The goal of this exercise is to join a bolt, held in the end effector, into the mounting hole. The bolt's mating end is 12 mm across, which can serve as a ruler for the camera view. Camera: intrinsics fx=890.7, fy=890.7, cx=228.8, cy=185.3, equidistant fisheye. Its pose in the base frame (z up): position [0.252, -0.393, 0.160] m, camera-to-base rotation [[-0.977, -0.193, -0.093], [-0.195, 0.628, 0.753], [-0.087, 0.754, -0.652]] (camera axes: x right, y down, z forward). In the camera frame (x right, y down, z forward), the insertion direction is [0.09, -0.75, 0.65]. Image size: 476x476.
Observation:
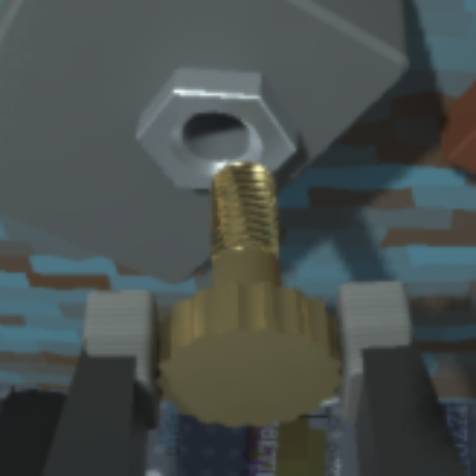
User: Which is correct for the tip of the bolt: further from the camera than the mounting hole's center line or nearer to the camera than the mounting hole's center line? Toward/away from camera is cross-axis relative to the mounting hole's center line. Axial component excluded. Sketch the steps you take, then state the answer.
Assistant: Tip at (242, 182), mounting hole at (215, 145)
Gap along the axis ≈ 5.1 mm
Pushed straight in, it lands at (244, 162)
Its miss has a component of 13.2 px further from the camera
Scale that way ≈ 3.65 px/mm
Offset = 13.2 / 3.65 = 3.6 mm
Final answer: Further
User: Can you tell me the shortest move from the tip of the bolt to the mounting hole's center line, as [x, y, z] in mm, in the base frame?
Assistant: [6.2, -2.9, 0.0]
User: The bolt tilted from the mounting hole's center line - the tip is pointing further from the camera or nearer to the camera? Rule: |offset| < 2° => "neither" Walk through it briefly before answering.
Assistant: Tip at (242, 182)
30 mm back along its center line: (247, 314)
If it were straight, that would be at (228, 320)
The difference has a component of 7.5 px nearer to the camera
At about 3.29 px/mm, that's 7.5 / 3.29 = 2.3 mm
Its rear end leans asin(2.3 / 30) = 4° that way, so its tip points further from the camera
Final answer: Further
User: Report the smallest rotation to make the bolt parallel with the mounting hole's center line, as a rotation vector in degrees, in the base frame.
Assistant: [-5, 5, 0]
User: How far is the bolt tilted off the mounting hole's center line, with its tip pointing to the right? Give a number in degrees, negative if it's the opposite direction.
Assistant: -5
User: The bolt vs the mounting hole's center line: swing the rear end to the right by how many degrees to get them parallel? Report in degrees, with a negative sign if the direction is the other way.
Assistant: -5
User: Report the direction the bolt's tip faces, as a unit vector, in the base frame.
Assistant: [0.09, 0.09, -0.99]
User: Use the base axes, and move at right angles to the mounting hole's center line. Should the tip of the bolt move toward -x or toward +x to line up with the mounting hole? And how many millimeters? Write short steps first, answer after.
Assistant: Move to the right ≈ -5.8 mm, along [-0.99, -0.12, 0.00]
Move further from the camera ≈ -3.6 mm, along [-0.12, 0.99, 0.00]
x: -5.8 × -0.99 + -3.6 × -0.12 = 6.2 mm
Final answer: 6.2 mm +x
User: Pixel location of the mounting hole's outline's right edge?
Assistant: (251, 149)
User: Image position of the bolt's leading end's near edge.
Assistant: (245, 160)
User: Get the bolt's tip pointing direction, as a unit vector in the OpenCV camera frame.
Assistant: [-0.01, -0.71, 0.70]
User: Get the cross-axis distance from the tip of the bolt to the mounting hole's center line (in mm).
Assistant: 6.8
